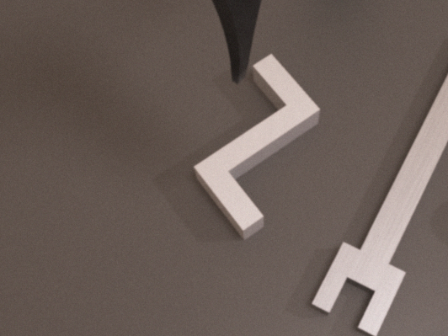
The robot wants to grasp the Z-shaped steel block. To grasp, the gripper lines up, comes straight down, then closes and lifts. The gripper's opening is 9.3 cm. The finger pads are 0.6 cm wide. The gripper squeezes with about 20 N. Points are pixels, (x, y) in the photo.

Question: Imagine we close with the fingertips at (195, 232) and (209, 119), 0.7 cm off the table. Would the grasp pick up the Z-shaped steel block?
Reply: No
